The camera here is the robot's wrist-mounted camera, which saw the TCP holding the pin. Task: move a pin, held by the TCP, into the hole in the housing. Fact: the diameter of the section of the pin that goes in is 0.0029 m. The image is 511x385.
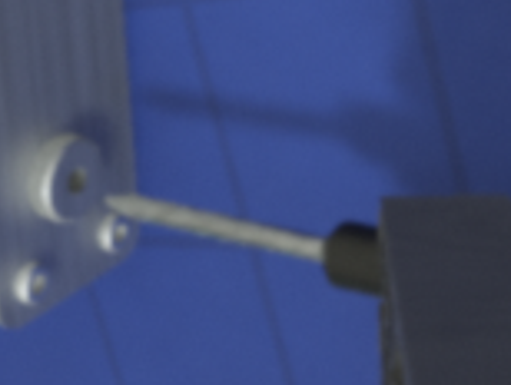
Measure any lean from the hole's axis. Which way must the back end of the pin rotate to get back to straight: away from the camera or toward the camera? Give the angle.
Away from the camera, 3°

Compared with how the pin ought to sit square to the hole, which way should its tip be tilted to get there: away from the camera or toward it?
Toward it

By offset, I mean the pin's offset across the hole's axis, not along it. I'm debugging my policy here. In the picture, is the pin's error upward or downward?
Downward

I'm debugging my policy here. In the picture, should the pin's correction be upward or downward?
Upward

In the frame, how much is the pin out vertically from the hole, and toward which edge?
1 mm, toward the bottom edge

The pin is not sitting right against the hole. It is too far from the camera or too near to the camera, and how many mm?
Too near to the camera, by 1 mm.

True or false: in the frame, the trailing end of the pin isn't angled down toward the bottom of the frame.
True

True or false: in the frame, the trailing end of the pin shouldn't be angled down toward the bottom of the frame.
False

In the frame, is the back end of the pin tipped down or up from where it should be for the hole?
up
